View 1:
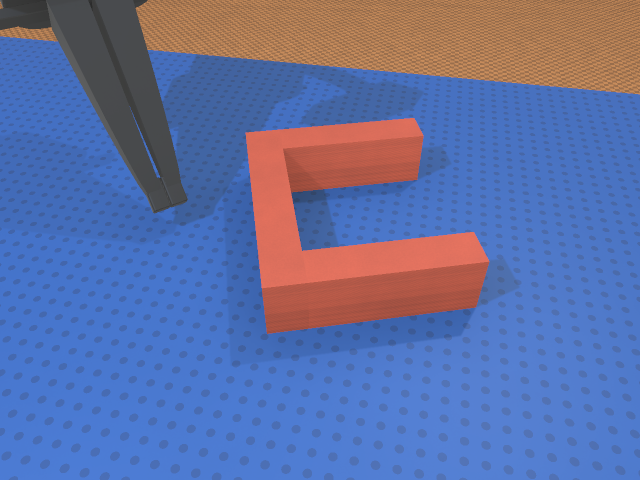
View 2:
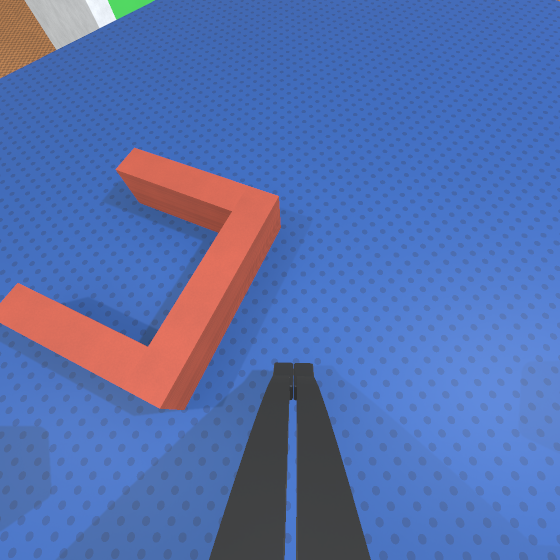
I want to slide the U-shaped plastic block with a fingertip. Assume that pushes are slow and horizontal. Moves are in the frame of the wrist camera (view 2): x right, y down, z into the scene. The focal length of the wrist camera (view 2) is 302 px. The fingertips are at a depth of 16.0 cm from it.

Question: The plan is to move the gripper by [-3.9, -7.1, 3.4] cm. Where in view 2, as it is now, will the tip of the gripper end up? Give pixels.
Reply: [229, 242]

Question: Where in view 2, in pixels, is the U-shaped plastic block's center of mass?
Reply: [173, 272]

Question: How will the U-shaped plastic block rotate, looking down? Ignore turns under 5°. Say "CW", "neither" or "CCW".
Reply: CCW

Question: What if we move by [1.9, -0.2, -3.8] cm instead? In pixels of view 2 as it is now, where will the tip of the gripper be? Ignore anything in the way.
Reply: [344, 392]

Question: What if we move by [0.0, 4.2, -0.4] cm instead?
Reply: [293, 452]

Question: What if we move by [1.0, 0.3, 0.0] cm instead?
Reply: [311, 374]
